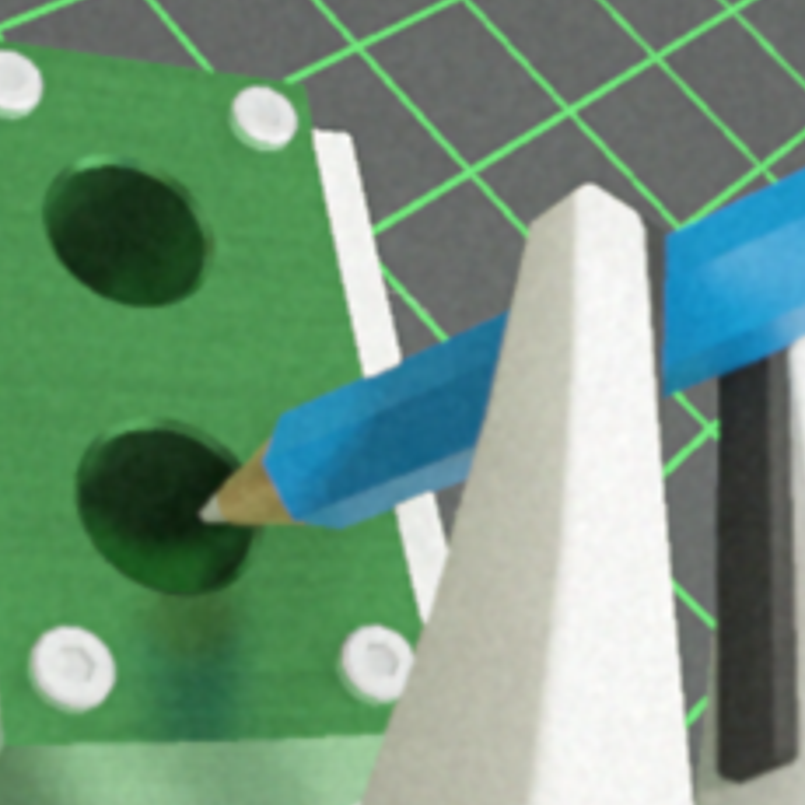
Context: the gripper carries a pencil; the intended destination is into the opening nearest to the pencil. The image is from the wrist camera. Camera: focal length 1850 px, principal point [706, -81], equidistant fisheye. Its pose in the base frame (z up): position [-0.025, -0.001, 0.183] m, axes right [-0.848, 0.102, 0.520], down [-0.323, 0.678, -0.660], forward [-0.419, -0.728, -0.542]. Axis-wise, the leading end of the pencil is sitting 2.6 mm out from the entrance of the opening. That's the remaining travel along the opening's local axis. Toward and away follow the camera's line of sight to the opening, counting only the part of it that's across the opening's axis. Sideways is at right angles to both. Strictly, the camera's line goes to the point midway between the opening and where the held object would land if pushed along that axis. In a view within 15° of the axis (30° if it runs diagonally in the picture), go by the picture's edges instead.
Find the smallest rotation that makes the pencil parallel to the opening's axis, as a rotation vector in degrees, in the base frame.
[5, 20, 0]
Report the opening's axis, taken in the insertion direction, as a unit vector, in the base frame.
[0.00, 0.00, -1.00]
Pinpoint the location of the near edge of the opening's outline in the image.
[124, 567]
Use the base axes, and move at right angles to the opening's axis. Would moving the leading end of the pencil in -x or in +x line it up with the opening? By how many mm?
+x, 2.1 mm
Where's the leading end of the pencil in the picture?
[206, 515]
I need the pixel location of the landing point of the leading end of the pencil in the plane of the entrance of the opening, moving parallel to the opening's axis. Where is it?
[195, 529]
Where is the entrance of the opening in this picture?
[170, 504]
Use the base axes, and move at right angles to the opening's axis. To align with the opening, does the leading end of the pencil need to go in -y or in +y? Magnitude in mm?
-y, 1.6 mm
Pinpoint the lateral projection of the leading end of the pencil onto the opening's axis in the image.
[181, 490]
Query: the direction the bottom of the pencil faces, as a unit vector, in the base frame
[0.34, -0.08, -0.94]
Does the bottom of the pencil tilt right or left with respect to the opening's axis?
left
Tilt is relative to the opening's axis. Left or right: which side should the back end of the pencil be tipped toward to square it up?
Left
